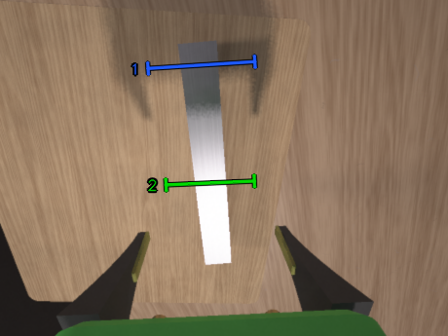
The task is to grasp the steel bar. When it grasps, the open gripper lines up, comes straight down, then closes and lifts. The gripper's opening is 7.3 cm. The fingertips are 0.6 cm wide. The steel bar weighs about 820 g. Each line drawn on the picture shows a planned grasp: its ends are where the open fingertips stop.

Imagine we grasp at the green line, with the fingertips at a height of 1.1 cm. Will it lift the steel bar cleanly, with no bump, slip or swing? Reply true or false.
true
